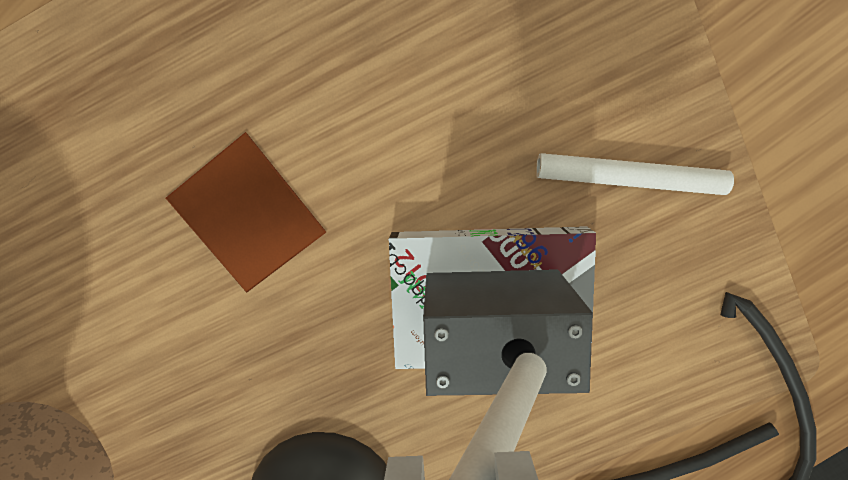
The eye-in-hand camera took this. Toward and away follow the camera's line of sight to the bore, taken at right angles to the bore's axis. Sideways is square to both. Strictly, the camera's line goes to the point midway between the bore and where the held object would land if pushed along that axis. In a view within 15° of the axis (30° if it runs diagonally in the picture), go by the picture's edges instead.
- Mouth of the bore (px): [518, 354]
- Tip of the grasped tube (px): [530, 367]
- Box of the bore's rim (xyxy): [501, 338, 535, 370]
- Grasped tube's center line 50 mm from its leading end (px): [481, 468]
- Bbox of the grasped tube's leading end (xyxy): [515, 352, 546, 382]
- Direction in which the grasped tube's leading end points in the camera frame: [0.39, -0.21, 0.89]
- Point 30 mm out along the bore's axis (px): [536, 406]
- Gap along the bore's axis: 4.9 mm
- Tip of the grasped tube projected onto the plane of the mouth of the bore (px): [527, 360]

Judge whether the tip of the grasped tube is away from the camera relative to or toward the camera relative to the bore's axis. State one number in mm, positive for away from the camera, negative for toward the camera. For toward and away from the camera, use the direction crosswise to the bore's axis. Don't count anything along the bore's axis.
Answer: 2.9
